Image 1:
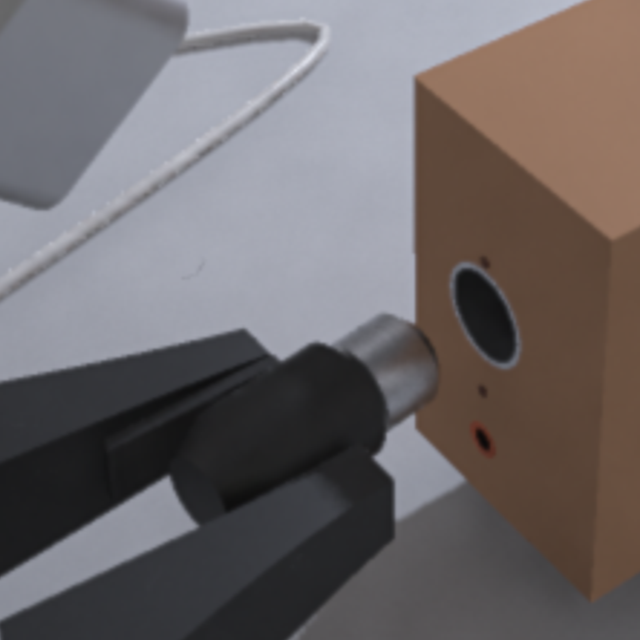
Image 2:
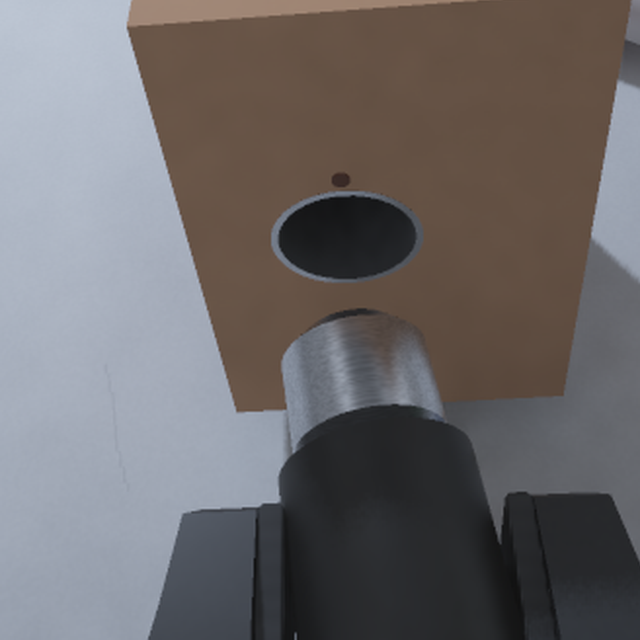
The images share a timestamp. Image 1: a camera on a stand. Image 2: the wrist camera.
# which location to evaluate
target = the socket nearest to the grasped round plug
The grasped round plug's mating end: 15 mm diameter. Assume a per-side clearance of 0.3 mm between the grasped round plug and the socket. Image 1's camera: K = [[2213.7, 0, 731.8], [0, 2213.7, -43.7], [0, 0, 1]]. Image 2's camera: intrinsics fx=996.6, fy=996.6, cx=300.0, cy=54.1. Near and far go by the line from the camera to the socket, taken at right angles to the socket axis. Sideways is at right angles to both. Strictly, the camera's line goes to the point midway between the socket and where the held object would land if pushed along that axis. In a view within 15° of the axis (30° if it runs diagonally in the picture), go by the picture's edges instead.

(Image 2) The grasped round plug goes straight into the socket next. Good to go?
No. Tilt the grasped round plug's rear end 7° left, pivoting on its tip. Then push it straight in.
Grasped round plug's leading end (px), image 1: (414, 351)
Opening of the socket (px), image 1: (484, 315)
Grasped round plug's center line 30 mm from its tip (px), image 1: (253, 459)
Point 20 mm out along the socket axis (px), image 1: (373, 374)
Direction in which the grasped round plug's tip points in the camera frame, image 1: [0.64, -0.38, 0.67]
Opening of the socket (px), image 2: (347, 239)
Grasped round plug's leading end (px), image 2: (350, 338)
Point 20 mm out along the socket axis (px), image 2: (355, 404)
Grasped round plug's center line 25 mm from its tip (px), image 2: (400, 593)
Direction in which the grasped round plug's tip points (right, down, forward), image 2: [-0.13, -0.66, 0.74]
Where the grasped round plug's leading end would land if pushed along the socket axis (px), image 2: (345, 238)
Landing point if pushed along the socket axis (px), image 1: (484, 314)
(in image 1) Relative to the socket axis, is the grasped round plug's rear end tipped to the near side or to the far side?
Near side
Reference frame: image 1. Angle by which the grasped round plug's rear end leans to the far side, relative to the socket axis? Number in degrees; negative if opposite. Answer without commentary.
-5
